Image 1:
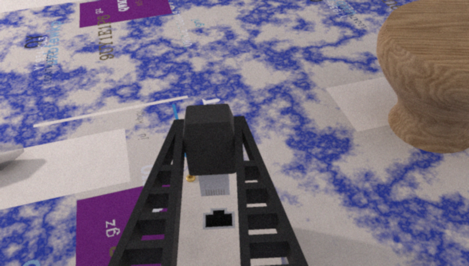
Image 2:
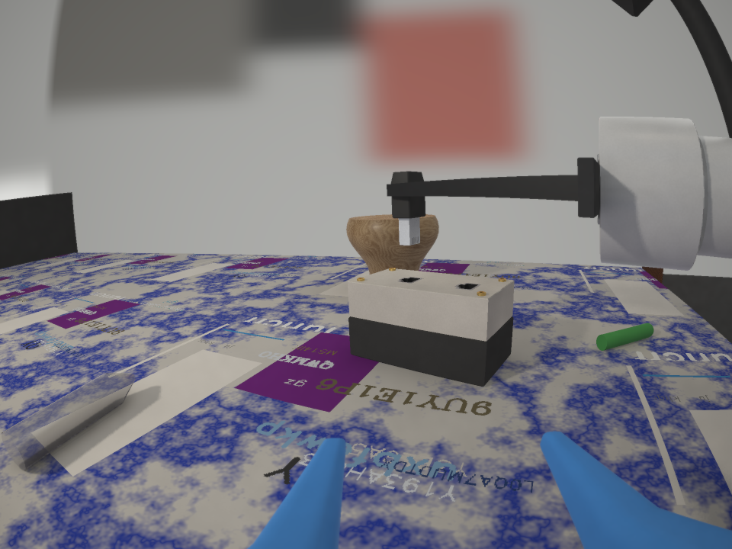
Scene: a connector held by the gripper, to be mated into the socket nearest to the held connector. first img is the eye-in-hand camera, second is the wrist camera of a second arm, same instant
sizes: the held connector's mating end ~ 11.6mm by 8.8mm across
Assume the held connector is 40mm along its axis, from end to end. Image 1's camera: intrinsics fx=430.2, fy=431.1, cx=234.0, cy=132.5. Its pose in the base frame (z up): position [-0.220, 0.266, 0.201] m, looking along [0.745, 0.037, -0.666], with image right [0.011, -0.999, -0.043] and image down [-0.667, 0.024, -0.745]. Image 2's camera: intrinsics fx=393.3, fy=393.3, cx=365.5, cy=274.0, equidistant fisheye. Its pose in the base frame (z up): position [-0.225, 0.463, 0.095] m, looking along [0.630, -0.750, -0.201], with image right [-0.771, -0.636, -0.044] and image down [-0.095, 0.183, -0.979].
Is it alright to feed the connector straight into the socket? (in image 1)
Yes. It's lined up and straight, so push it straight in.

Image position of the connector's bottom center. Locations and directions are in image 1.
(215, 189)

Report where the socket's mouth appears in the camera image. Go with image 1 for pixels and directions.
(218, 220)

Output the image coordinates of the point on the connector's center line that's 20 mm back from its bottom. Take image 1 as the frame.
(211, 154)

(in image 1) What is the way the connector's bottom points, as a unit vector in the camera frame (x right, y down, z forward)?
[0.04, 0.74, 0.67]

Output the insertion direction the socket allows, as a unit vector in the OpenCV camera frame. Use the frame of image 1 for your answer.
[0.04, 0.74, 0.67]

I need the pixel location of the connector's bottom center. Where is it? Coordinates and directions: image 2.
(410, 244)

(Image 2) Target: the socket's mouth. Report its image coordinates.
(410, 280)

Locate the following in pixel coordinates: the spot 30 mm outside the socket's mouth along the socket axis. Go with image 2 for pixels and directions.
(409, 227)

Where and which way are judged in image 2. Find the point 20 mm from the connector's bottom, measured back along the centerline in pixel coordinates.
(409, 208)

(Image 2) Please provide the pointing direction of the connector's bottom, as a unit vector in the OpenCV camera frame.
[0.04, 0.98, 0.20]

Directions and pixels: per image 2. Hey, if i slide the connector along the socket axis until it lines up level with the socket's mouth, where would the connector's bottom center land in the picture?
(410, 280)

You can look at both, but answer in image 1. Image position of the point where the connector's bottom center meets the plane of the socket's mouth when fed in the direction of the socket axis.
(219, 220)
